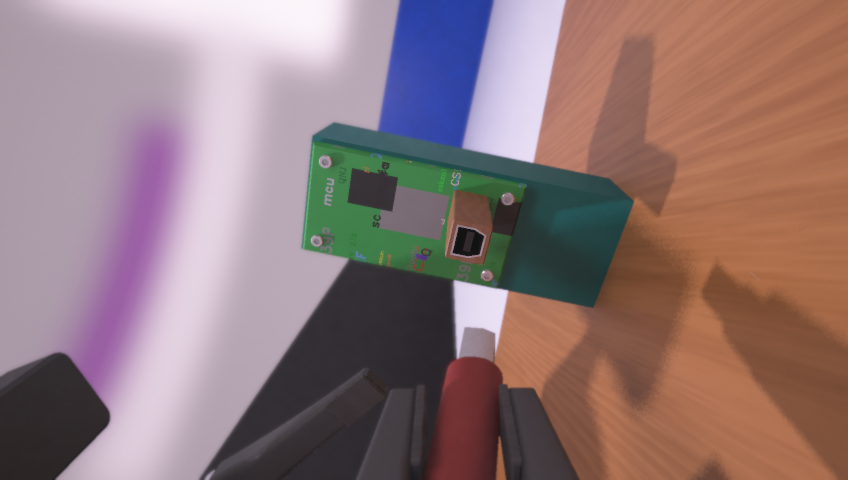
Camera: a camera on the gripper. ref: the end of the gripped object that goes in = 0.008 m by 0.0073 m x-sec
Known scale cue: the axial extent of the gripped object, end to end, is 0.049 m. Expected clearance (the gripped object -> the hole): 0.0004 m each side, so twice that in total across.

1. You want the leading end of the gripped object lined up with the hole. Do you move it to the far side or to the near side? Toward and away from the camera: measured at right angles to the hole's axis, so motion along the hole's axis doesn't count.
Near side
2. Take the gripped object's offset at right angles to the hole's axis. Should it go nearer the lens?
Yes
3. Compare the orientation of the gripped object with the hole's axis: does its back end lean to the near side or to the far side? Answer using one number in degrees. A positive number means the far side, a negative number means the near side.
+4
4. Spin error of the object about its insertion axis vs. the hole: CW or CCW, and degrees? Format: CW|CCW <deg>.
CCW 13
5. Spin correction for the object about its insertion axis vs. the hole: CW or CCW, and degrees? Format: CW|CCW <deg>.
CW 13
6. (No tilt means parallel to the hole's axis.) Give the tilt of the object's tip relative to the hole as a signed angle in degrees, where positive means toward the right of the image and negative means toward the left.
+7°
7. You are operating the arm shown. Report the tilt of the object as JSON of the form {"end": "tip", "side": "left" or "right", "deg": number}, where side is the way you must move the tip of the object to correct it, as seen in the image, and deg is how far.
{"end": "tip", "side": "left", "deg": 7}
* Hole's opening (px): (468, 242)
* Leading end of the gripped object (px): (480, 340)
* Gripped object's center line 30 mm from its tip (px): (464, 444)
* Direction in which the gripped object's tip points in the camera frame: [0.20, -0.45, 0.87]
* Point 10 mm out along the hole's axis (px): (469, 256)
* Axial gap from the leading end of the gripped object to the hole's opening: 34.4 mm
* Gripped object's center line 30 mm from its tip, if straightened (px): (486, 436)
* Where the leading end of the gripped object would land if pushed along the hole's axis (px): (476, 275)
